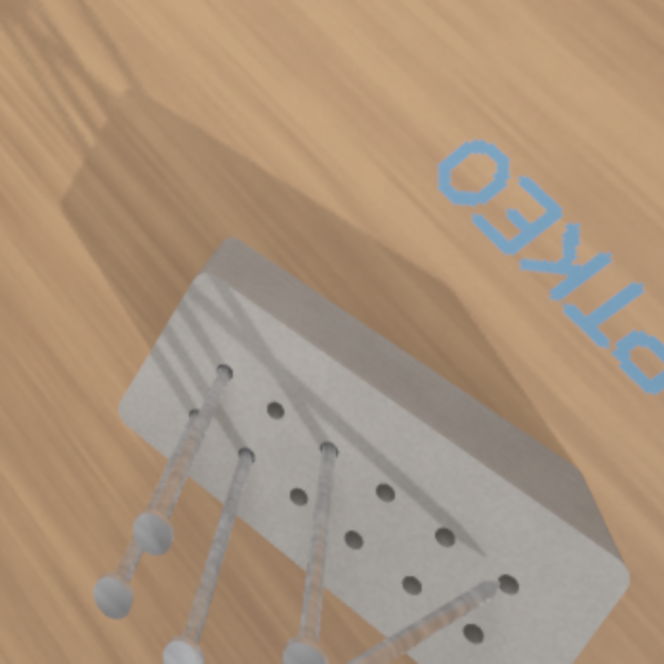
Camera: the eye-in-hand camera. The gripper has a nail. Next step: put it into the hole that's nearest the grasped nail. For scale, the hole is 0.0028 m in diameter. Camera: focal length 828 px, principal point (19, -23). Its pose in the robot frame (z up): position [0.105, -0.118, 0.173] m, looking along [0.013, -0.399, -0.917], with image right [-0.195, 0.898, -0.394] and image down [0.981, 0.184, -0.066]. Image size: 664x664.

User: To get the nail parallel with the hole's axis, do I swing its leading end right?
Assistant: No

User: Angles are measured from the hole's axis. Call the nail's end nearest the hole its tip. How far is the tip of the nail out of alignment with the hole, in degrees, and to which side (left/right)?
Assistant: 33 degrees, right

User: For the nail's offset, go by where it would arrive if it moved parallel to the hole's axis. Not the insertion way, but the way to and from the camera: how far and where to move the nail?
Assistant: 1 mm farther from the camera

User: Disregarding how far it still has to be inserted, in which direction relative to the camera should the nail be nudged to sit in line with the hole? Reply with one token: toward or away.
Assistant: away

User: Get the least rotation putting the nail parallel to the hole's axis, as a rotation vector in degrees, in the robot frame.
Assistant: [-34, -6, 0]

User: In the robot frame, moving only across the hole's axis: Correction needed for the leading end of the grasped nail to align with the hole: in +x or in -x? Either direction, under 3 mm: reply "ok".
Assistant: ok

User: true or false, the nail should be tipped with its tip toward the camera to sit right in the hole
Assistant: true

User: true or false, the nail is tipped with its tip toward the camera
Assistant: false

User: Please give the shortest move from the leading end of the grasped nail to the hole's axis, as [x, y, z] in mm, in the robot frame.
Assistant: [0.9, 1.5, 0.0]

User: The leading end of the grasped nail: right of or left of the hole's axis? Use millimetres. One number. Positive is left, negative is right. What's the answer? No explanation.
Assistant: 1

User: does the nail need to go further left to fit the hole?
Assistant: no
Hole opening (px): (508, 584)
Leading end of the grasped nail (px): (499, 582)
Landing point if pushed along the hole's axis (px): (497, 573)
